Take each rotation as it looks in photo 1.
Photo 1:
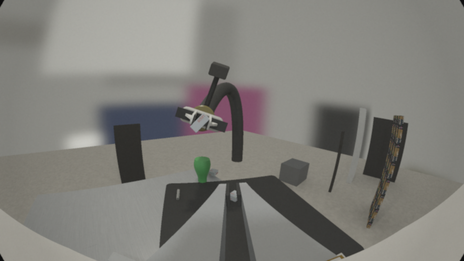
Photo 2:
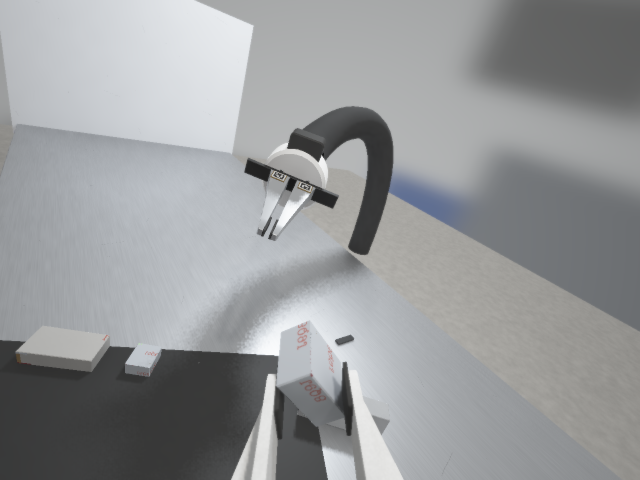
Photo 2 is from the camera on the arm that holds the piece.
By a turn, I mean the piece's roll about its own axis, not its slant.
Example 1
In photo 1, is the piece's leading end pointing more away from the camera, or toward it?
Toward
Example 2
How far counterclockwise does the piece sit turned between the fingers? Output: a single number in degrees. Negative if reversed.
-27
